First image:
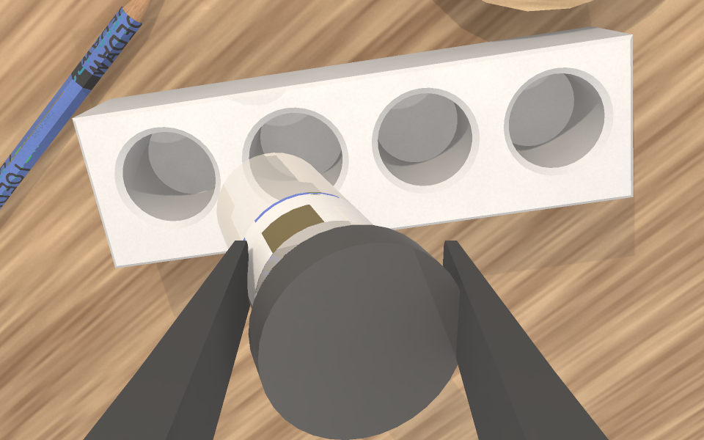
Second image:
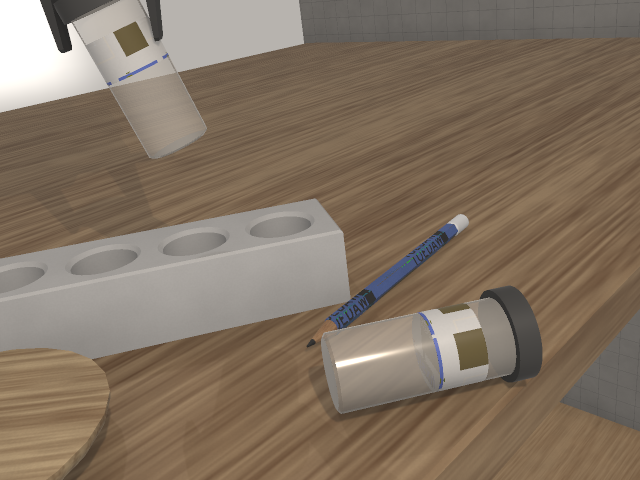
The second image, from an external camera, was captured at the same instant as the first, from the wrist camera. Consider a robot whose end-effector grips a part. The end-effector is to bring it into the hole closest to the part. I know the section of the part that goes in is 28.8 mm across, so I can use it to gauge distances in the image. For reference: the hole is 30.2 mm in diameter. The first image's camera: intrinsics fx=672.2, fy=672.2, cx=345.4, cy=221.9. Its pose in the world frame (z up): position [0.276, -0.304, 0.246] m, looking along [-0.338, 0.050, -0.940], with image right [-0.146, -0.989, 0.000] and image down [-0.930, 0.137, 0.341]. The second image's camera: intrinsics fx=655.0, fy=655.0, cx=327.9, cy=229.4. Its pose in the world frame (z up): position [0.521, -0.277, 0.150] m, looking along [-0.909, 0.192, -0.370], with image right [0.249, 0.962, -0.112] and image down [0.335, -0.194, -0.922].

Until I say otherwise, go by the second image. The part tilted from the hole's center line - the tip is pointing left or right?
right
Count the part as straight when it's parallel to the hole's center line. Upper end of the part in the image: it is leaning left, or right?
left
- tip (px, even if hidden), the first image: (273, 207)
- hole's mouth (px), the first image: (295, 160)
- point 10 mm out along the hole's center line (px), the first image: (293, 169)
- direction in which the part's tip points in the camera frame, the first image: [-0.30, -0.32, 0.90]
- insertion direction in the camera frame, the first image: [0.00, -0.34, 0.94]
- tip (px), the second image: (179, 144)
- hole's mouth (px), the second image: (193, 240)
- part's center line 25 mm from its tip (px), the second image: (151, 93)
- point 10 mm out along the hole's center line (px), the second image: (189, 221)
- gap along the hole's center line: 47 mm
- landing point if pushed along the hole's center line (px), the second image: (198, 240)
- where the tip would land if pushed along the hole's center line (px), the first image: (288, 160)
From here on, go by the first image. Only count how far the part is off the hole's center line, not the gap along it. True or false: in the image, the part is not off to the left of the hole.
False
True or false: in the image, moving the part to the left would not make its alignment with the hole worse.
False
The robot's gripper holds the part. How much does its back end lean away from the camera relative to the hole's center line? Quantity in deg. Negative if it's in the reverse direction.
-6
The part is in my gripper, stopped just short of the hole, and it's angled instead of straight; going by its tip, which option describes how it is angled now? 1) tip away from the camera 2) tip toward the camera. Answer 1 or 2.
1
